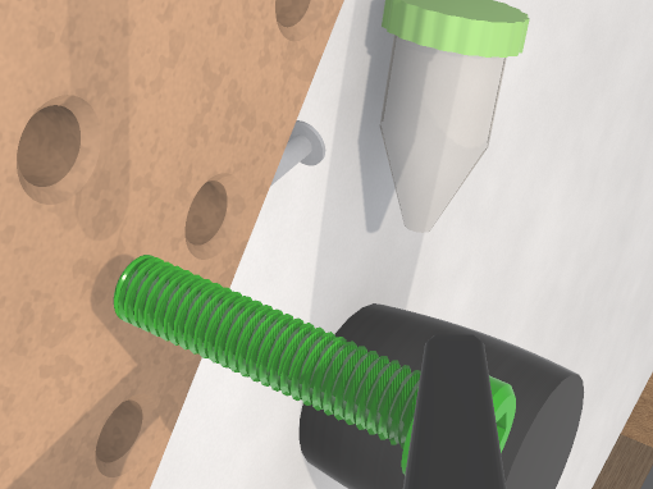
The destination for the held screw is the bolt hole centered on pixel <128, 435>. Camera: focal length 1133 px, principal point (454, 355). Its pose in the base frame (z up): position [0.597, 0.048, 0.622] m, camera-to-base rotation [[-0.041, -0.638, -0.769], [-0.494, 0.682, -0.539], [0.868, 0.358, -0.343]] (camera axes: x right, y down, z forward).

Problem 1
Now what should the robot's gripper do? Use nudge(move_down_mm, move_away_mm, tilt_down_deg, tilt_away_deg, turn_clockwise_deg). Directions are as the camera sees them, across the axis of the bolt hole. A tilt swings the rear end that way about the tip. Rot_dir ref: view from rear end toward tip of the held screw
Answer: nudge(19.7, 22.6, 0, -4, 0)
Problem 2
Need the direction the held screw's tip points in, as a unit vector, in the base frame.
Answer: [0.06, 0.03, -1.00]
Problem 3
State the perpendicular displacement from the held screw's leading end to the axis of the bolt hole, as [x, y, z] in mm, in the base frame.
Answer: [-29.1, 7.2, 0.0]
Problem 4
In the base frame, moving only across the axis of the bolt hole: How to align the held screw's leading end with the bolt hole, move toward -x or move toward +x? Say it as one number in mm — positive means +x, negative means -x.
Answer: -29.1
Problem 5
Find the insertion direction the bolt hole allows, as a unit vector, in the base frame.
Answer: [0.00, 0.00, -1.00]
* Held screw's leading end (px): (135, 287)
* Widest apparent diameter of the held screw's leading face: 71 px
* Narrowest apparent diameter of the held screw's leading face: 38 px
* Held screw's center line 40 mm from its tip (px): (392, 401)
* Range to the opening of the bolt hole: 18.1 cm
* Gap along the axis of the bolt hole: 5.2 mm
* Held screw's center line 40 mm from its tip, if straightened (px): (385, 396)
